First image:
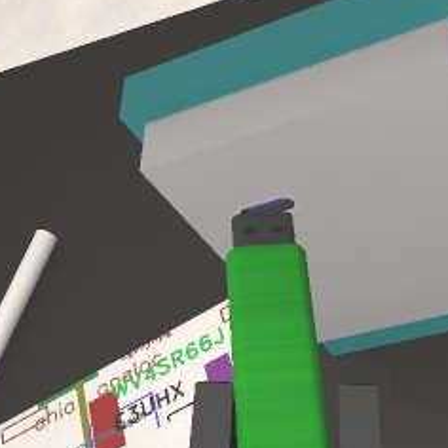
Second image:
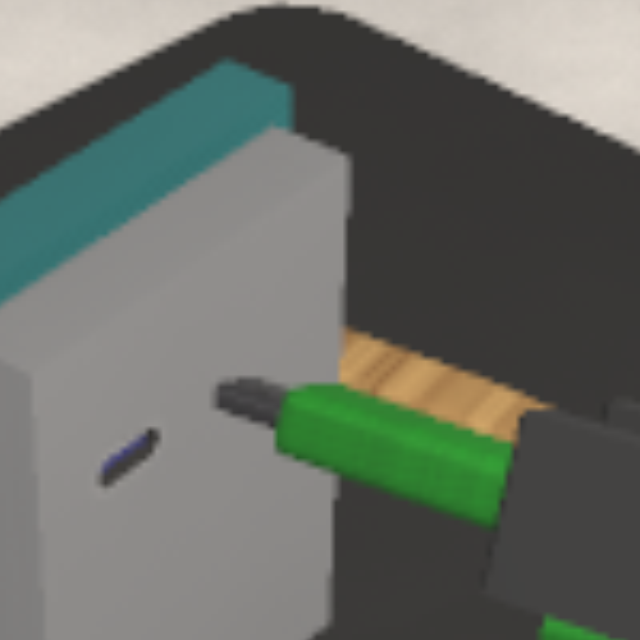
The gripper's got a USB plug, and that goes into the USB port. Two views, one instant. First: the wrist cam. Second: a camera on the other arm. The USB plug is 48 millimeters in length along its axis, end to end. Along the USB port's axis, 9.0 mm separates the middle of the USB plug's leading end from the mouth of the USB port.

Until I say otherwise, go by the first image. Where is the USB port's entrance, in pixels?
(267, 209)
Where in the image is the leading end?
(261, 217)
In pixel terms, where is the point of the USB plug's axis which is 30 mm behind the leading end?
(280, 413)
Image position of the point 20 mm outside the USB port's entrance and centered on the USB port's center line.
(263, 324)
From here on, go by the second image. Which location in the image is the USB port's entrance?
(128, 458)
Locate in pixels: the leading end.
(233, 392)
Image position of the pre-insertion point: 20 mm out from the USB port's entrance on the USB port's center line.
(304, 543)
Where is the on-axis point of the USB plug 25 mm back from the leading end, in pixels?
(485, 480)
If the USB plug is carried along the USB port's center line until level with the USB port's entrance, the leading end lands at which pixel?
(154, 355)
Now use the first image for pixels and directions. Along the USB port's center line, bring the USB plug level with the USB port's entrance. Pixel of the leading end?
(263, 166)
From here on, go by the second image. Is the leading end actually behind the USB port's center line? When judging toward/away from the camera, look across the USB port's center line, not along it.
no
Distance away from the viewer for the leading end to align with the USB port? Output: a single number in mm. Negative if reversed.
+3
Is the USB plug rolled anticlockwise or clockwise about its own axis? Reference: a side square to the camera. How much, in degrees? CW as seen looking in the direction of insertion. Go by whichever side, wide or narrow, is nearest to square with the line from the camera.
Hard to tell from this view: somewhere between 7° anticlockwise and 38° anticlockwise. I'd look again from closer, or from another side.
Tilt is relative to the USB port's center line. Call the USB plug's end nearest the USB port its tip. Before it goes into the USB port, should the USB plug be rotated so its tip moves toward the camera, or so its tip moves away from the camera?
It should be rotated so its tip moves away from the camera.
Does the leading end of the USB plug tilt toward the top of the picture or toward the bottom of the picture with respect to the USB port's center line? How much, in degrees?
down, 5°
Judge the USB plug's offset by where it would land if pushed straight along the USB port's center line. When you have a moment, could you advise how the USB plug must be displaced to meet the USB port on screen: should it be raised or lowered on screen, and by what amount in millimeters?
Lowered, 9 mm
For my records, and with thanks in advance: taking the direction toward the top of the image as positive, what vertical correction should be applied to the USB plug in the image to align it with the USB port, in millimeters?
-9 mm
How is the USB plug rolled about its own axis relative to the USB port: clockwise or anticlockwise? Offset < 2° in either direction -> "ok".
clockwise
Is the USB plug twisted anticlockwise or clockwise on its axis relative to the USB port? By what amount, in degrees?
clockwise, 26°
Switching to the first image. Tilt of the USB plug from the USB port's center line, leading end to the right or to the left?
left
